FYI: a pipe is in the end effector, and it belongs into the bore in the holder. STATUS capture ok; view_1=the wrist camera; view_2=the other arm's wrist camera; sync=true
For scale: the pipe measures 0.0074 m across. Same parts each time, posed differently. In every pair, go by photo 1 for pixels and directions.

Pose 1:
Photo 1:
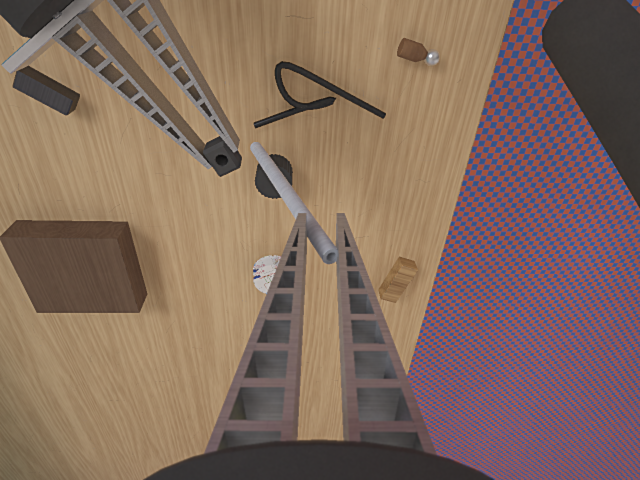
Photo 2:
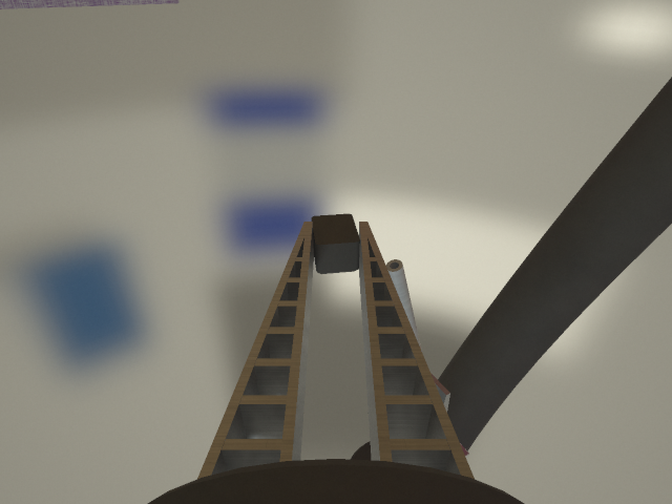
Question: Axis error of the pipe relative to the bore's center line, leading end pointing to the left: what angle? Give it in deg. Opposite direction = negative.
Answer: 15
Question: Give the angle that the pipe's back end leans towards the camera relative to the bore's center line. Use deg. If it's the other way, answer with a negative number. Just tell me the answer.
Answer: 7
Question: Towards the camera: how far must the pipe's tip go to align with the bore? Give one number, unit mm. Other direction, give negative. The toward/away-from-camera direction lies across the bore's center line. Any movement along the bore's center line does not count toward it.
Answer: -17.0
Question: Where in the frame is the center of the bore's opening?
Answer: (221, 160)

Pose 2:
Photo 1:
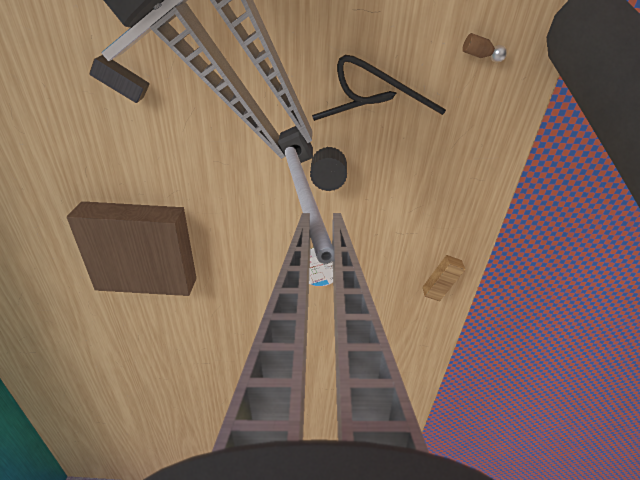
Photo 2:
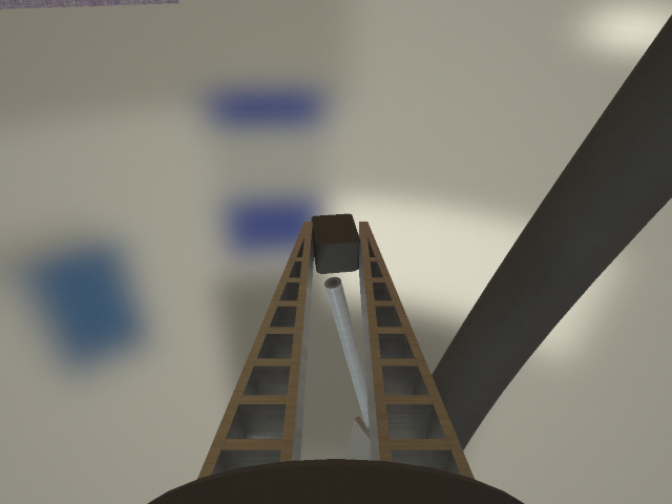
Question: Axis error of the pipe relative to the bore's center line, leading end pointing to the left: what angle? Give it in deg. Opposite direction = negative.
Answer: 9
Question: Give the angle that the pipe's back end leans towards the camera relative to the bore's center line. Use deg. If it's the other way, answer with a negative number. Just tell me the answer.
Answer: 7
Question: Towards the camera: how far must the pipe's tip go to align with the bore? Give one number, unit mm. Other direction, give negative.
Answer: -2.1
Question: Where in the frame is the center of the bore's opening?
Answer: (295, 150)

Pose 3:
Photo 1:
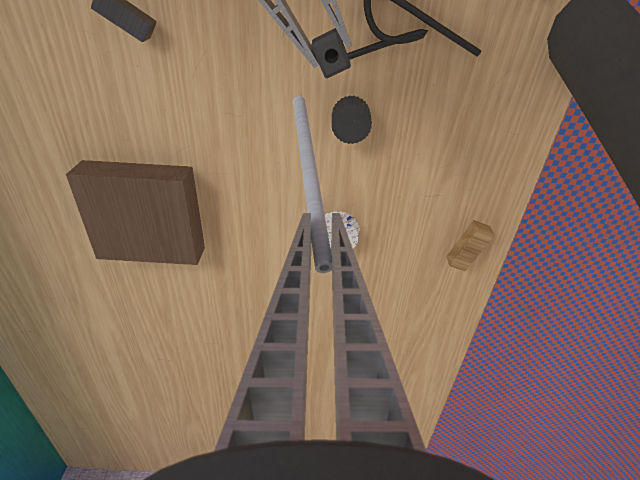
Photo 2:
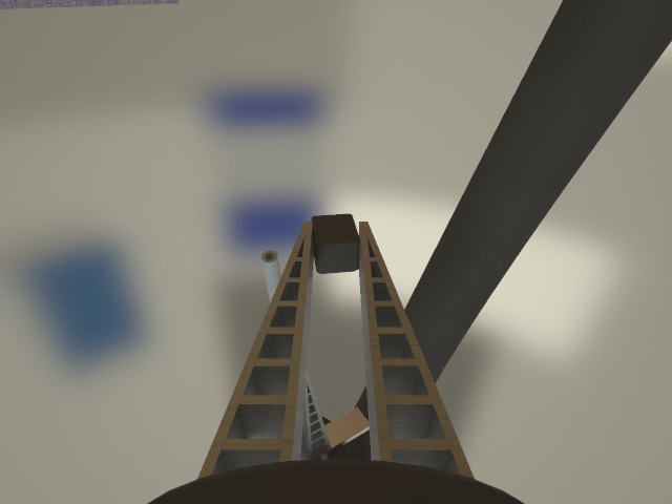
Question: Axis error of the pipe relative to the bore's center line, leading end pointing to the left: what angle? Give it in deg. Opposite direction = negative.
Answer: 7
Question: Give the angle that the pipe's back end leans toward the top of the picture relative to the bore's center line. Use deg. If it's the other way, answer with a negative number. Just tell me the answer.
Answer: -12
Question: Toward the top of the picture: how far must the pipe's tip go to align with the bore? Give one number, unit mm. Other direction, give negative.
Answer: 24.5
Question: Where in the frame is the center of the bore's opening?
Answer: (331, 56)
